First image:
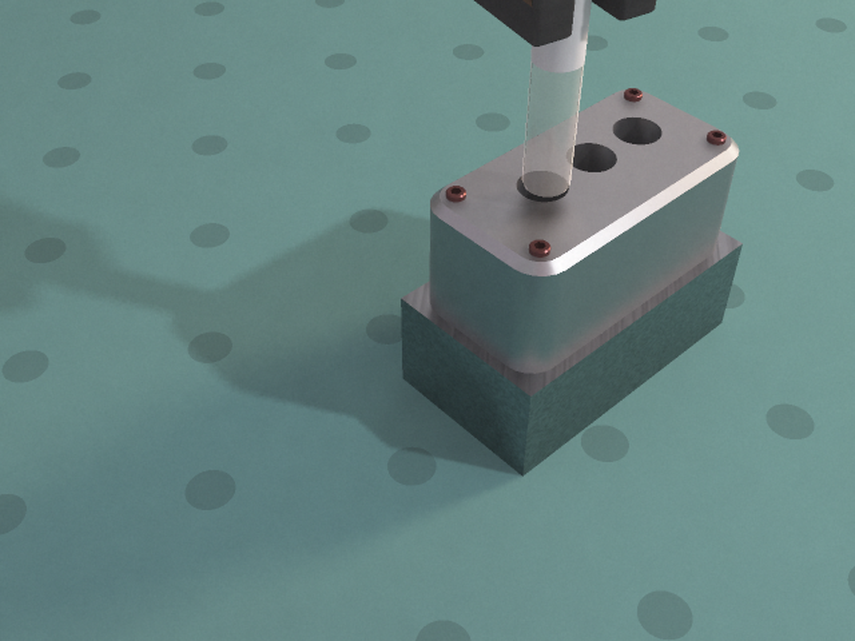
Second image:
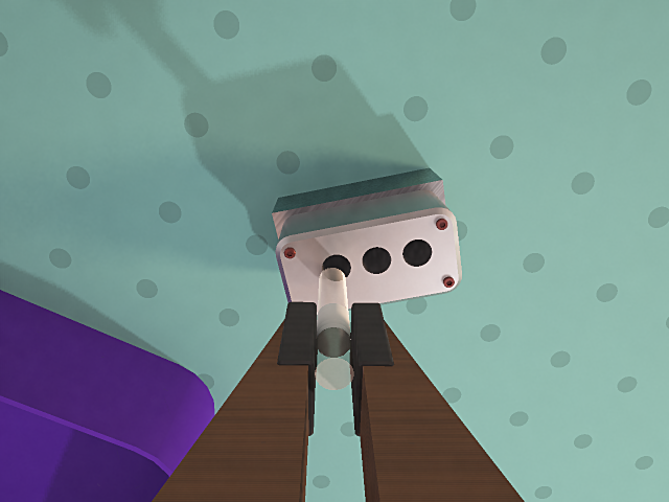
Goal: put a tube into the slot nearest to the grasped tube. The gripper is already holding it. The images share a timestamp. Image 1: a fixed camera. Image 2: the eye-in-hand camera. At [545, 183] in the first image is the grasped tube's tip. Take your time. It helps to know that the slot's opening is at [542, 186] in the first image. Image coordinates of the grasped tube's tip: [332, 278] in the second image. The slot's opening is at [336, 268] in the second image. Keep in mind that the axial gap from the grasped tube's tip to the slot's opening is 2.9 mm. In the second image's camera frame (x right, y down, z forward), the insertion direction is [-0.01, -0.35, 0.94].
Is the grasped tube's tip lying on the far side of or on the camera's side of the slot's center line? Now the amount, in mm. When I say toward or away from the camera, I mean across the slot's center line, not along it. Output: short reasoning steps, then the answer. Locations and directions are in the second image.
The second image: tip at [332, 278], slot at [336, 268]
The first image: tip at [545, 183], slot at [542, 186]
Let g be the gap along the axis, d the offset away from the second image's camera, and s the offset to the right in the second image
s ≈ -1.6 mm
In the second image it looks 3.6 mm out along the axis: 0.4 g + 0.92 d + 0.01 s = 3.6
In the first image it looks 0.5 mm out along the axis: 0.81 g - 0.45 d + 0.38 s = 0.5
Solving: g = 2.9 mm, d = 2.7 mm
=> far side, 2.7 mm

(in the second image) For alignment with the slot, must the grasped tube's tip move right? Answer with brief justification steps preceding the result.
Tip at [332, 278], slot at [336, 268]
Gap along the axis ≈ 2.9 mm
Pushed straight in, it lands at [332, 275]
Its miss has a component of 4.6 px left
Scale that way ≈ 2.83 px/mm
Offset = 4.6 / 2.83 = 1.6 mm
=> yes
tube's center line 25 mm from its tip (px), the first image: [556, 67]
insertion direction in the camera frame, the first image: [-0.01, 0.73, 0.69]
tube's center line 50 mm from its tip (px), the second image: [334, 364]
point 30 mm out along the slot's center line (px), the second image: [338, 309]
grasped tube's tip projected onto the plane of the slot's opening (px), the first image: [544, 195]
